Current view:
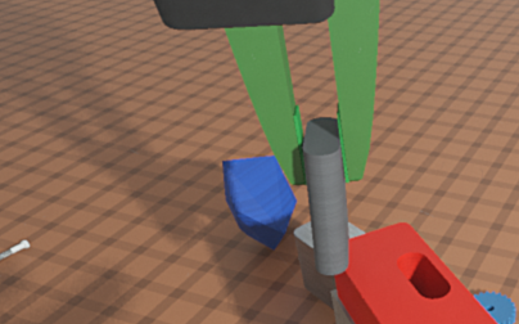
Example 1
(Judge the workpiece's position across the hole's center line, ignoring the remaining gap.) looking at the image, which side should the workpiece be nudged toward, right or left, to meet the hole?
right

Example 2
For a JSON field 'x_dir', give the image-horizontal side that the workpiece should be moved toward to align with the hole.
right

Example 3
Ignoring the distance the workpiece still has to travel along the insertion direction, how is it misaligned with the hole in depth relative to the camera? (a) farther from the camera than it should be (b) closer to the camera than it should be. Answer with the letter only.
a

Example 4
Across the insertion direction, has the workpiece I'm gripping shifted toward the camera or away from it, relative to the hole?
It has shifted away from the camera.

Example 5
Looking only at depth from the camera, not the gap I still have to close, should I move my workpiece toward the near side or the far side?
Toward the near side.

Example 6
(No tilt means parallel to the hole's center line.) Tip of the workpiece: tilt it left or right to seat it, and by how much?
Right by 3°

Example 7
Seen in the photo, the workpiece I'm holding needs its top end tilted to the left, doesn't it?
Yes

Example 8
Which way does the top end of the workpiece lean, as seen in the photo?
Right

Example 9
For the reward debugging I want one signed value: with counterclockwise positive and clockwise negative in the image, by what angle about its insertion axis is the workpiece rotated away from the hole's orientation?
-23°

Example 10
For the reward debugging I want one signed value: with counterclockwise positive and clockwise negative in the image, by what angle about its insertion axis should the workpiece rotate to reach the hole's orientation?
23°

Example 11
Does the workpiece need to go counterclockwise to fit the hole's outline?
Yes
